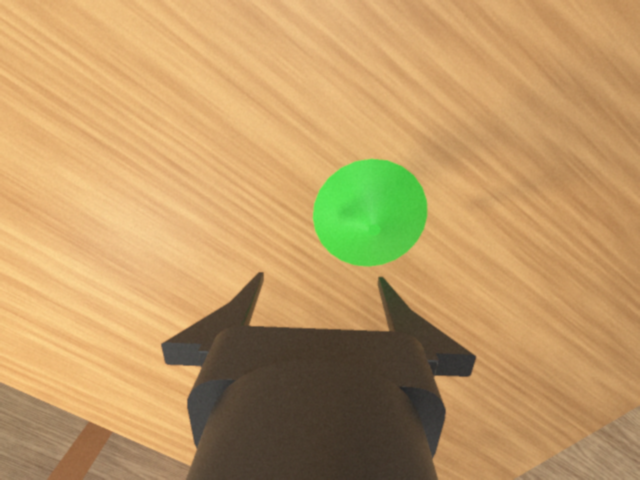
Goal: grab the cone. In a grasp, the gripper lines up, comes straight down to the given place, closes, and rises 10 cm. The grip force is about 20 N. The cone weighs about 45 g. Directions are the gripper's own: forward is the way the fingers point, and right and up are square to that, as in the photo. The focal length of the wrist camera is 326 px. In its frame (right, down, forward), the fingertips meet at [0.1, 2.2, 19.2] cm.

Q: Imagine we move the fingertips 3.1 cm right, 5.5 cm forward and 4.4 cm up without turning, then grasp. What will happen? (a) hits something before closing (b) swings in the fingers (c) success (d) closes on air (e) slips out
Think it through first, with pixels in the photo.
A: Open fingertips: [320, 181] and [418, 184]
Their height above the table: 0.4 cm
Way in: clear.
The fingers overlap it by 0.9 cm from their tips.
They meet a corner or a slope.
That's too steep for friction to hold.
Answer: e

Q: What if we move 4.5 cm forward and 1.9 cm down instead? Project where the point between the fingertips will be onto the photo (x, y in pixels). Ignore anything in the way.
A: [321, 269]

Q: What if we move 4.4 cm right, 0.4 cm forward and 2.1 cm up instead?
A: [398, 245]

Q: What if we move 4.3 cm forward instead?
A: [322, 246]

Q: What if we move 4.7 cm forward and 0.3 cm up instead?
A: [322, 240]
